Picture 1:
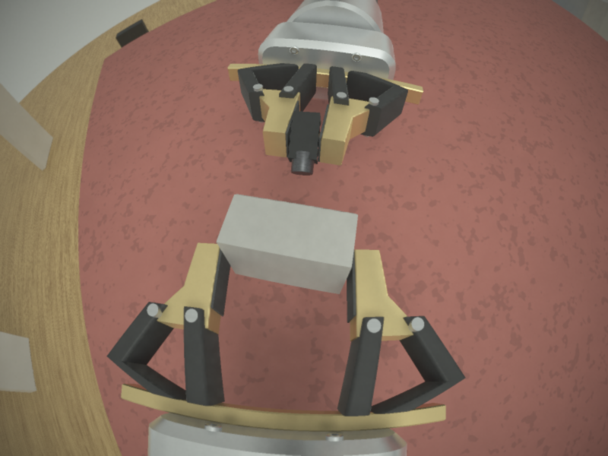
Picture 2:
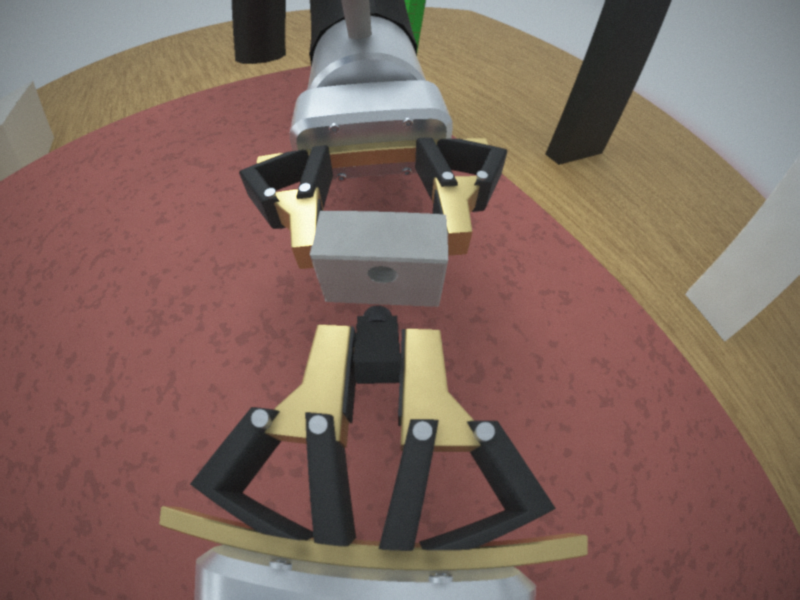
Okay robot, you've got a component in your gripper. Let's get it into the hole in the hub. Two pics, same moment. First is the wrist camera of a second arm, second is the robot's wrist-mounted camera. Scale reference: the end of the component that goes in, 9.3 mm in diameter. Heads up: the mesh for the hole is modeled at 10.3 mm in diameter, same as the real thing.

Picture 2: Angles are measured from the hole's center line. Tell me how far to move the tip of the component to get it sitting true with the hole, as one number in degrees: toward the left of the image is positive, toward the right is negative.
-2°
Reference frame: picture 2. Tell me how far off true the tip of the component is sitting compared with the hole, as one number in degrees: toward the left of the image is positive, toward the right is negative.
2°
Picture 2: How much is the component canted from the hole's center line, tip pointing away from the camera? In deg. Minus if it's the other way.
30
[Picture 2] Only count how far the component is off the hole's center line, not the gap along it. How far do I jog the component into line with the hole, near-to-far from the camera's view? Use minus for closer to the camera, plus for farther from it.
+4 mm
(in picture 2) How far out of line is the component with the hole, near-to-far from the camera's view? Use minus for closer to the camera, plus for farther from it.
-4 mm
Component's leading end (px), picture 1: [301, 173]
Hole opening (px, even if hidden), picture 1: [292, 214]
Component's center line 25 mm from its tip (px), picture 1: [307, 117]
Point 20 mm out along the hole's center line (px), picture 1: [302, 175]
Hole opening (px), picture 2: [382, 275]
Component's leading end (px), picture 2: [377, 317]
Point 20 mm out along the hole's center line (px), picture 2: [377, 327]
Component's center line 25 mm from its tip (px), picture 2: [377, 370]
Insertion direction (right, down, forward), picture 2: [0.05, -0.87, 0.49]
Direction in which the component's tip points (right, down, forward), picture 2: [-0.05, -0.51, 0.86]
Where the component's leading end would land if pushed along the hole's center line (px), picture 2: [381, 269]
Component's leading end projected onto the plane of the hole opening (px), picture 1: [292, 209]
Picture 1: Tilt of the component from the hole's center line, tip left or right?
Right
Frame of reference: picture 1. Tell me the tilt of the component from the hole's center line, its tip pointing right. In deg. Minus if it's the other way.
9
